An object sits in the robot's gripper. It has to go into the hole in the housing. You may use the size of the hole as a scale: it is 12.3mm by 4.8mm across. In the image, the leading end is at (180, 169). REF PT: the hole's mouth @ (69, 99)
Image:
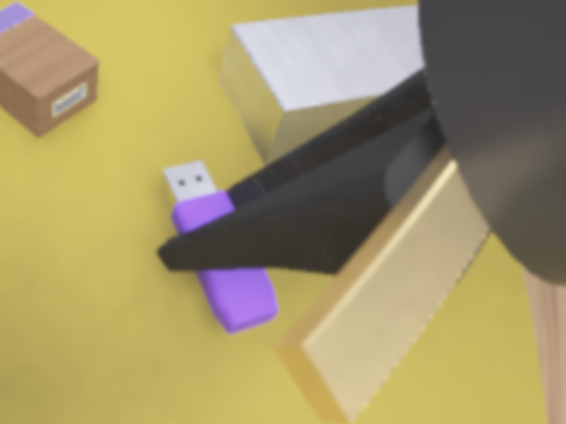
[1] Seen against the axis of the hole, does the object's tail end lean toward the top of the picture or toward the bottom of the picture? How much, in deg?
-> down, 23°
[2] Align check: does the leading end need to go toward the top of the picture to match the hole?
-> no
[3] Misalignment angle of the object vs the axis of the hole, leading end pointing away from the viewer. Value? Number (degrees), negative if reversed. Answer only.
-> +11
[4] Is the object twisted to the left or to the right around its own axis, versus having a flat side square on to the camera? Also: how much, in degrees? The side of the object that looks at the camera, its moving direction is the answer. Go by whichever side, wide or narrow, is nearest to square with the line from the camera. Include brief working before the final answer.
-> Across its leading end, its midline runs from (161, 173) to (199, 164)
Square to the camera, that would run from (161, 178) to (200, 159)
So it's rolled about 25° to the right
Answer: right, 25°
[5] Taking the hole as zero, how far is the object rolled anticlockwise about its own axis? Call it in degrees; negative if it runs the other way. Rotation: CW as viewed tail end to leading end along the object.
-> 0
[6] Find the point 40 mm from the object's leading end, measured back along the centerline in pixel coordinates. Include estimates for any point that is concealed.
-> (239, 293)
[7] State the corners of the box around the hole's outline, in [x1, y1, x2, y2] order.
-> [54, 84, 84, 114]
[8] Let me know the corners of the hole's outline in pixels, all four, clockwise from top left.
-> (54, 103), (84, 84), (83, 96), (54, 114)
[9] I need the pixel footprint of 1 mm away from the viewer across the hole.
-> 1.7
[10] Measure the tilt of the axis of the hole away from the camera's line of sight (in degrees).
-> 59°
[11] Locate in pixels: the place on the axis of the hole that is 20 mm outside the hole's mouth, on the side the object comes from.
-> (115, 135)
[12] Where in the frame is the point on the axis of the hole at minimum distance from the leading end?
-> (172, 180)
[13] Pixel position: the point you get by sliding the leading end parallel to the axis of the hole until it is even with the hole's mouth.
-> (76, 89)
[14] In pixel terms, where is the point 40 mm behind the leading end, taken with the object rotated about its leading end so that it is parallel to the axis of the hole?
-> (292, 257)
